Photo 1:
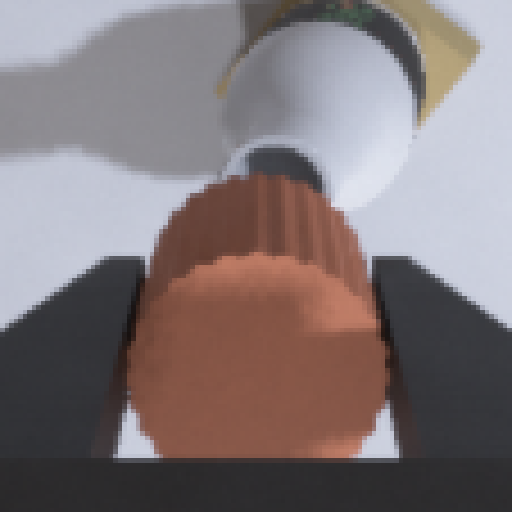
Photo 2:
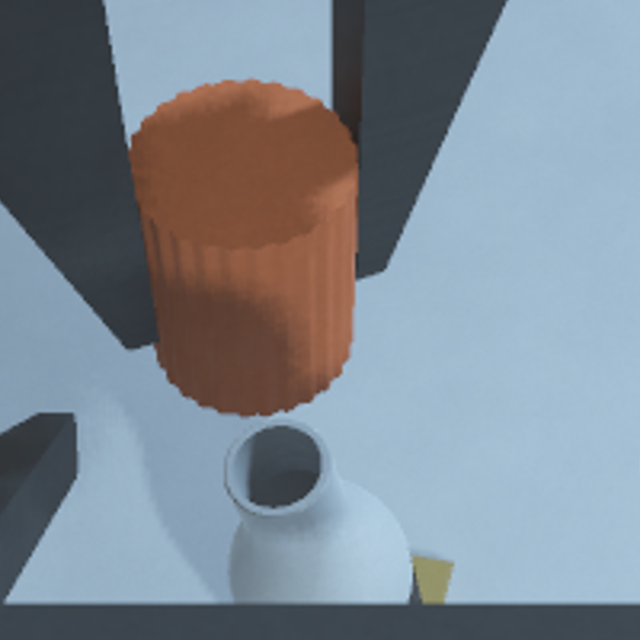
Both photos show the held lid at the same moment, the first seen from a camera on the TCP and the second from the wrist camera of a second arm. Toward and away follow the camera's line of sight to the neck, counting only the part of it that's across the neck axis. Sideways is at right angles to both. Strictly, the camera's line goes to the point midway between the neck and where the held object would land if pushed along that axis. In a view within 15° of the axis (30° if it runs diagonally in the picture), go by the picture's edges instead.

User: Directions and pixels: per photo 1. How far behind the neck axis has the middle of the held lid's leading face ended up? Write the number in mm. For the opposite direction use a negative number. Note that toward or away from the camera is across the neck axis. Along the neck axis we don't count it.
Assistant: -1.6
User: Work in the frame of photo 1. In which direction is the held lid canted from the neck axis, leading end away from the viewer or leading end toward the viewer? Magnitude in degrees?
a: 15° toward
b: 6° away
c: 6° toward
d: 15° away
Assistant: b
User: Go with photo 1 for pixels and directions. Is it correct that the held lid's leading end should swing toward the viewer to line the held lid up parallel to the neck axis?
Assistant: yes
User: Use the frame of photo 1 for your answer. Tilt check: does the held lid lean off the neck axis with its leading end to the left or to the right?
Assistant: left
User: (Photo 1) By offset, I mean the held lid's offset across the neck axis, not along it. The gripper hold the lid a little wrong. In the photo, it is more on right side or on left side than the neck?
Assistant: Right side
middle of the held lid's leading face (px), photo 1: x=257, y=277
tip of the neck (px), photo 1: x=275, y=191
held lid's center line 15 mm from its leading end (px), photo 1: x=257, y=326
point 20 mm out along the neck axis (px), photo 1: x=247, y=242
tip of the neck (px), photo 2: x=277, y=466
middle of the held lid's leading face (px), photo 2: x=254, y=334
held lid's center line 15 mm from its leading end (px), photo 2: x=247, y=248
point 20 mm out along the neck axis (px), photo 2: x=247, y=395
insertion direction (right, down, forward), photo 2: [0.11, 0.48, 0.87]
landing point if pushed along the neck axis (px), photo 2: x=299, y=455
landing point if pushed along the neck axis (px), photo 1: x=301, y=191
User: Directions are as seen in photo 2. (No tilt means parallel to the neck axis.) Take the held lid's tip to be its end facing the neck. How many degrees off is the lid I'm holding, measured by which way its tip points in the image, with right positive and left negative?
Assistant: -10°
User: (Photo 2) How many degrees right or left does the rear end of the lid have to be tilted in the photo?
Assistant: 10° left.
